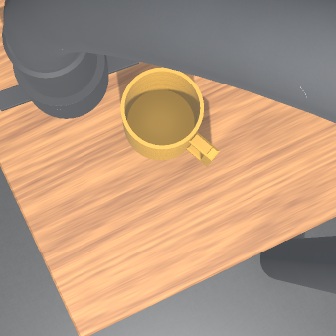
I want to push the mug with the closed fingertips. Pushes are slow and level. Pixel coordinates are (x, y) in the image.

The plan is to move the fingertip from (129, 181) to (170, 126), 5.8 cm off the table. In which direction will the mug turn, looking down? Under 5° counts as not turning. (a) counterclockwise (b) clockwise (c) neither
a
